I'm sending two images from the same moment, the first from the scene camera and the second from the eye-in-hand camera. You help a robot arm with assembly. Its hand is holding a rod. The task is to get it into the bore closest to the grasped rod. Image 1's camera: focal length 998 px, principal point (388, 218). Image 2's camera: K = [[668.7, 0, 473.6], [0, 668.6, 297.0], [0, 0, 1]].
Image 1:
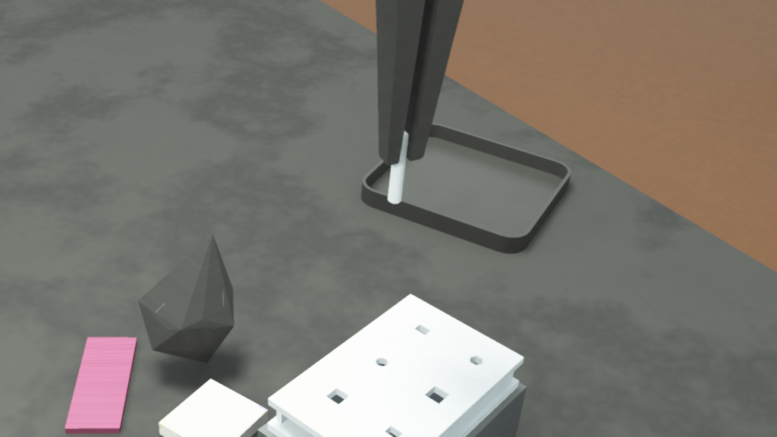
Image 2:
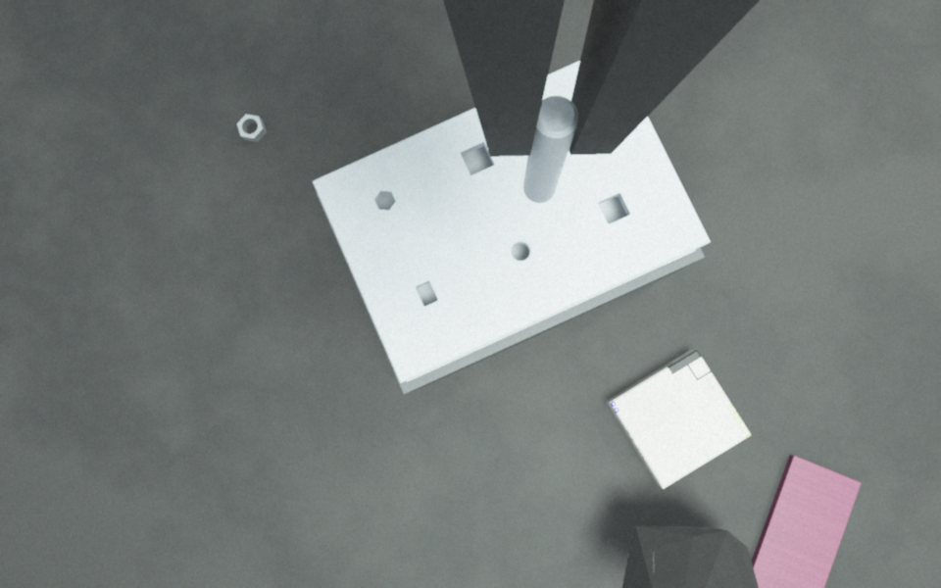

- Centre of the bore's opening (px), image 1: (382, 361)
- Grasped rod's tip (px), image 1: (394, 200)
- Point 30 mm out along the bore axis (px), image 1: (387, 311)
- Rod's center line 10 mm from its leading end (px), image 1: (396, 180)
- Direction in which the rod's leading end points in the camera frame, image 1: [-0.09, 0.81, 0.57]
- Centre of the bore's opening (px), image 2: (520, 251)
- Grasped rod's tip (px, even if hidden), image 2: (539, 188)
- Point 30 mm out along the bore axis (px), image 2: (524, 231)
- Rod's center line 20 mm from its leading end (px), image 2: (548, 149)
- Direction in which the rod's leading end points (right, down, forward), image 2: [0.03, 0.12, 0.99]
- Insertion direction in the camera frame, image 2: [0.03, 0.10, 0.99]
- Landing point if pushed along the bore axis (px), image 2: (521, 262)
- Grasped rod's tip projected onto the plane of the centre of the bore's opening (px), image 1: (378, 356)
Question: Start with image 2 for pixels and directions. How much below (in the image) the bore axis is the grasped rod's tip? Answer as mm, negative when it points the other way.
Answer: 3.7
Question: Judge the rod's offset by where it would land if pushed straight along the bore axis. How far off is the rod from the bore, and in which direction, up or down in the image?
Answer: 3.7 mm down
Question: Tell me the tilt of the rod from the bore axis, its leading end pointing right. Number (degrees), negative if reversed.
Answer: 0
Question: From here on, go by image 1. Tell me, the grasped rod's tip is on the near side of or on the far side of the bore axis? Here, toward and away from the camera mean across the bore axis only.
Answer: Far side
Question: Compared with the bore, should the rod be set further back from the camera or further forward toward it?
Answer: Further forward
